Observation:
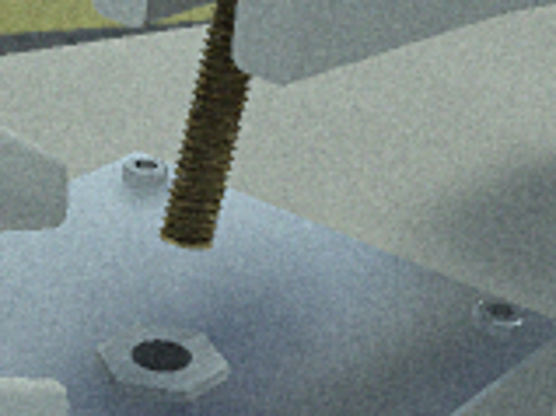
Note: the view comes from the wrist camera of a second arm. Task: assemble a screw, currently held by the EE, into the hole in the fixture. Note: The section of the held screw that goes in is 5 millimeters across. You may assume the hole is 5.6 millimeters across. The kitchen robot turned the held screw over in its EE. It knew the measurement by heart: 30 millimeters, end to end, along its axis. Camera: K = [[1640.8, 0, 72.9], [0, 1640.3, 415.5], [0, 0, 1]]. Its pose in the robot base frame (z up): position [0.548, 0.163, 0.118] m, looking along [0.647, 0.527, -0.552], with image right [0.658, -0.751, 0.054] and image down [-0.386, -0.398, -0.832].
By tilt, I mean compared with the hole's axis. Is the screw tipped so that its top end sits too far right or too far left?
right
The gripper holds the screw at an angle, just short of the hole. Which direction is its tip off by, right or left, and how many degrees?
Left, 7 degrees
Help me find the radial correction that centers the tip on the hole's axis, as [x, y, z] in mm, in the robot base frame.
[-0.8, 0.8, 0.0]
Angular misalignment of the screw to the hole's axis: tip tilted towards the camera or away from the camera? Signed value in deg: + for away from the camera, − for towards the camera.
-14
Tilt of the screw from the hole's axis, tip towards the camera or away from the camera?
towards
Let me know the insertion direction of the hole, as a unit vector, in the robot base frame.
[0.00, 0.00, -1.00]
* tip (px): (185, 242)
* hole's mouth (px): (161, 355)
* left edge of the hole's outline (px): (130, 352)
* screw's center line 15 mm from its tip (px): (225, 71)
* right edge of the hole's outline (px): (192, 358)
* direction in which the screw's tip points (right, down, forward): [-0.20, 0.92, 0.33]
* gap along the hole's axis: 11.6 mm
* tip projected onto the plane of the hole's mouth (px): (173, 355)
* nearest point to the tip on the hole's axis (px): (172, 242)
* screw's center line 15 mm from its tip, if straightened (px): (201, 79)
